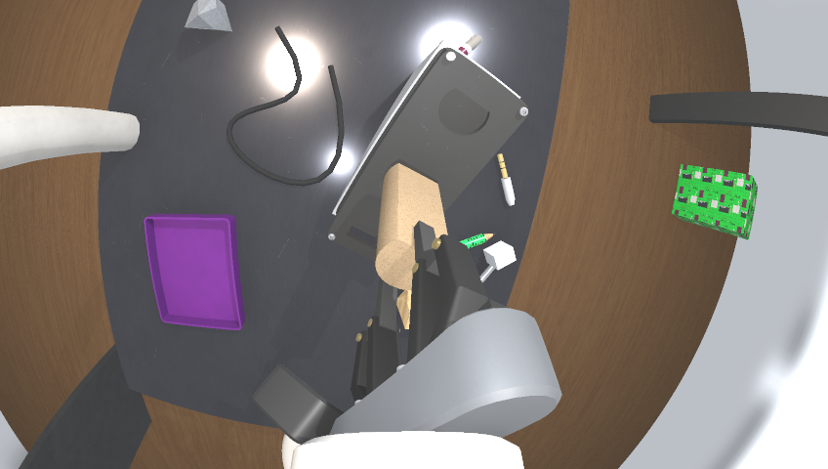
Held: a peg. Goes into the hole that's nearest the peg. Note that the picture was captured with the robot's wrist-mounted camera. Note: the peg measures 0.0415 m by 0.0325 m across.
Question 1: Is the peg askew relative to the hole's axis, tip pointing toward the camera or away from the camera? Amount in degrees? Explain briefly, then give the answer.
If it were straight, the peg would be seen about 30° from end-on
It's seen about 31° from end-on
Its back end leans 31 - 30 = 1° away from the camera, so its tip points toward the camera
Final answer: Toward, 1°
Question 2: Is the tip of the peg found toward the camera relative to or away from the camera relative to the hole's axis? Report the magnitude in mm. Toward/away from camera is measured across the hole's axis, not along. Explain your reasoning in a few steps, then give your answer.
Tip at [410, 185], hole at [410, 182]
Gap along the axis ≈ 13.3 mm
Pushed straight in, it lands at [411, 177]
Its miss has a component of 5.3 px toward the camera
Scale that way ≈ 1.1 px/mm
Offset = 5.3 / 1.1 = 4.8 mm
Final answer: Toward, 4.8 mm
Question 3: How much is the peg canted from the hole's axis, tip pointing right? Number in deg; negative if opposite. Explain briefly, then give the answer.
Tip at [410, 185]
50 mm back along its center line: [412, 226]
If it were straight, that would be at [407, 225]
The difference has a component of 4.8 px right
At about 1.63 px/mm, that's 4.8 / 1.63 = 2.9 mm
Its back end leans asin(2.9 / 50) = 3° that way, so its tip points left
Final answer: -3
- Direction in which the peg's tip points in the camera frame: [-0.03, -0.64, 0.77]
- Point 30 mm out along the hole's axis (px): [408, 202]
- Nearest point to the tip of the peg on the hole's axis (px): [409, 190]
